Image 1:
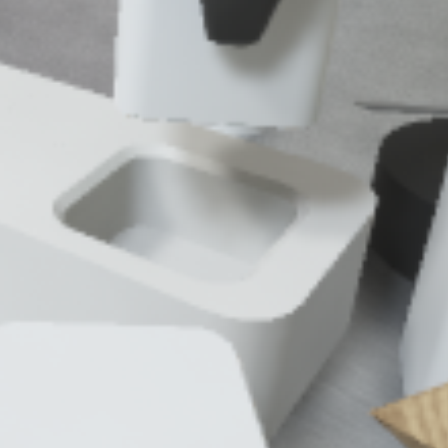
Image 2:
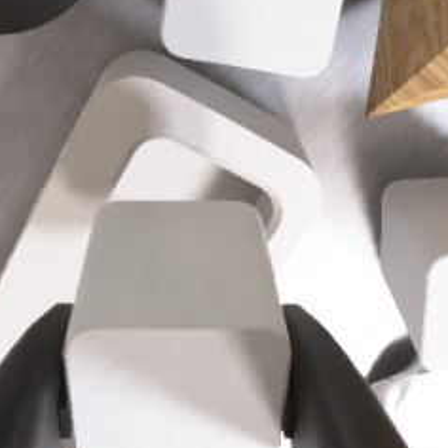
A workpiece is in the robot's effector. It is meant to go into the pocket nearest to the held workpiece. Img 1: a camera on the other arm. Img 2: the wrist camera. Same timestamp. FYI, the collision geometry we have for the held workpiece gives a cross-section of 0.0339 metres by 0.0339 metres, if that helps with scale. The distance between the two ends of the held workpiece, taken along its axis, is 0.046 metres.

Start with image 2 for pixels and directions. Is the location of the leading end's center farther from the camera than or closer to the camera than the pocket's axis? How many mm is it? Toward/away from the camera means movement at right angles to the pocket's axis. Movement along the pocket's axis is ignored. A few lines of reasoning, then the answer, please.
Image 2: leading end at (177, 274), pocket at (179, 230)
Image 1: leading end at (209, 83), pocket at (180, 205)
Let g be the gap along the axis, d the offset away from image 2's camera, and s the offset to the right in image 2
s ≈ -0.5 mm
In image 2 it looks 9.2 mm out along the axis: 0.43 g + 0.9 d = 9.2
In image 1 it looks 22.8 mm out along the axis: 0.85 g - 0.06 d - 0.52 s = 22.8
Solving: g = 26.4 mm, d = -2.4 mm
Answer: 2.4 mm closer
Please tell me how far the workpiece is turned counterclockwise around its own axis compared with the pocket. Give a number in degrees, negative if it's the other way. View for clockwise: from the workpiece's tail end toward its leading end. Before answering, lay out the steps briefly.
Across its leading end, its midline runs from (99, 274) to (256, 274)
Matched to the pocket, that would run from (107, 240) to (244, 307)
So it's rolled about 29° counterclockwise
Answer: 29
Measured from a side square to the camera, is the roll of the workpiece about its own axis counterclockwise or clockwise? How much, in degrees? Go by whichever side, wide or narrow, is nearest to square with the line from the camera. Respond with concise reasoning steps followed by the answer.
Across its leading end, its midline runs from (99, 274) to (256, 274)
Square to the camera, that would run from (99, 274) to (256, 274)
So it's rolled about 0°
Answer: 0 degrees
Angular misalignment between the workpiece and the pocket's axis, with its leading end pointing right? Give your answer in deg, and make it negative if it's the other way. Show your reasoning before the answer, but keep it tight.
Leading end at (177, 274)
30 mm back along its center line: (177, 358)
If it were straight, that would be at (177, 358)
The difference has a component of 0.0 px right
At about 5.76 px/mm, that's 0.0 / 5.76 = 0.0 mm
Its tail end leans asin(0.0 / 30) = 0° that way
Answer: 0
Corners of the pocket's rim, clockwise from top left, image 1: (49, 213), (142, 141), (310, 197), (229, 286)
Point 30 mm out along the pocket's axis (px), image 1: (198, 64)
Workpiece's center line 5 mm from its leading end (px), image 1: (212, 58)
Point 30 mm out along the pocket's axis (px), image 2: (180, 293)
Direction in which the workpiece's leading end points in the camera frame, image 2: [0.01, -0.57, 0.82]
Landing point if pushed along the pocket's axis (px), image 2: (177, 221)
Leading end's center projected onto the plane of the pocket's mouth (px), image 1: (193, 205)
